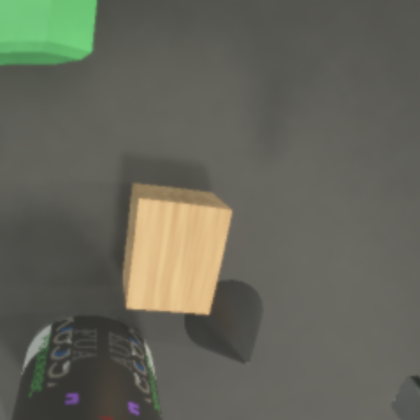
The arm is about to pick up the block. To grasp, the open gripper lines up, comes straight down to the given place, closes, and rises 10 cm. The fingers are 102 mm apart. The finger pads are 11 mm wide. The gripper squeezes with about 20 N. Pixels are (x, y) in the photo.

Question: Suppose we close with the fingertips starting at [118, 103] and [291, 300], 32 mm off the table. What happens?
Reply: The fingers miss it, and close on air.
